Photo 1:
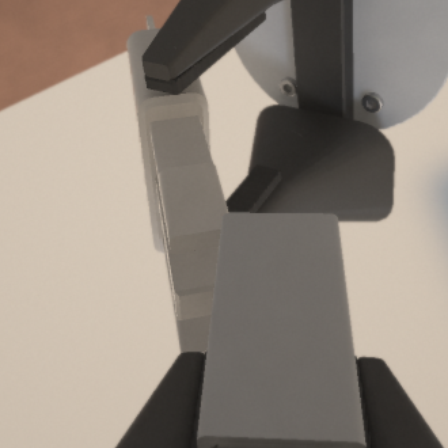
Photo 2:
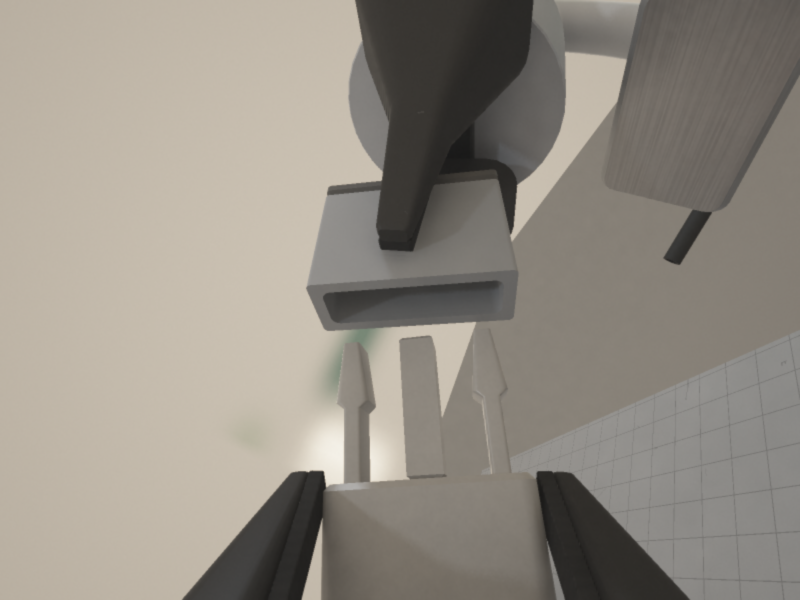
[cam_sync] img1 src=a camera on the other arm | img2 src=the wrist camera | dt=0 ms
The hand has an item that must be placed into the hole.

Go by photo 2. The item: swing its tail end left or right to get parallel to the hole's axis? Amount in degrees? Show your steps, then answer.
Tip at (417, 342)
30 mm back along its center line: (431, 527)
If it were straight, that would be at (419, 521)
The difference has a component of 13.4 px right
At about 6.85 px/mm, that's 13.4 / 6.85 = 2.0 mm
Its tail end leans asin(2.0 / 30) = 4° that way, so its tip points left
=> left, 4°

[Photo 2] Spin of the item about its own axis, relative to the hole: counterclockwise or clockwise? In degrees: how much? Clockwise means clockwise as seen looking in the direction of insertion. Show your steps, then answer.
Across its tip, its midline runs from (348, 349) to (489, 335)
Matched to the hole, that would run from (348, 349) to (489, 336)
So it's rolled about 2° counterclockwise
=> counterclockwise, 2°

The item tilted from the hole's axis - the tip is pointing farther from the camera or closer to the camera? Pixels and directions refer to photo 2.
closer

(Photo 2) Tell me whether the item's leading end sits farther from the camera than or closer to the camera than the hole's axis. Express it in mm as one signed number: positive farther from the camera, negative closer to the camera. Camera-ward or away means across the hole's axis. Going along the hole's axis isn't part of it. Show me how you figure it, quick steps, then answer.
Photo 2: tip at (417, 342), hole at (413, 303)
Photo 1: tip at (205, 303), hole at (280, 314)
Let g be the gap along the axis, d the offset away from photo 2's camera, and s the offset to the right in photo 2
s ≈ 0.8 mm
In photo 2 it looks 7.2 mm out along the axis: 0.77 g + 0.64 d = 7.2
In photo 1 it looks -9.5 mm across the axis (right is positive): -0.99 d - 0.1 s = -9.5
Solving: g = 1.4 mm, d = 9.5 mm
=> 9.5

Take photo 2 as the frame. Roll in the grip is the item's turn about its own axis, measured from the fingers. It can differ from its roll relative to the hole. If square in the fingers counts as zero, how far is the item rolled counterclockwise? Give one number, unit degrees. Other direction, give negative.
6
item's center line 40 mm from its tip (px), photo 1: (166, 124)
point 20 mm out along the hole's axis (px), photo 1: (279, 205)
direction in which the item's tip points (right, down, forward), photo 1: [0.21, 0.57, -0.80]
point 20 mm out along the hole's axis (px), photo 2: (412, 413)
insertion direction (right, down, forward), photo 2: [0.02, -0.76, 0.65]
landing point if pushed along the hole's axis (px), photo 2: (417, 335)
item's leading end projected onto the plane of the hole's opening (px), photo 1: (204, 313)

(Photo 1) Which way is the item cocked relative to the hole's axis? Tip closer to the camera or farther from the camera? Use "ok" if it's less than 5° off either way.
ok

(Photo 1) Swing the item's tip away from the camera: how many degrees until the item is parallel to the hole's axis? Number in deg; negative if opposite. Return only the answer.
-1
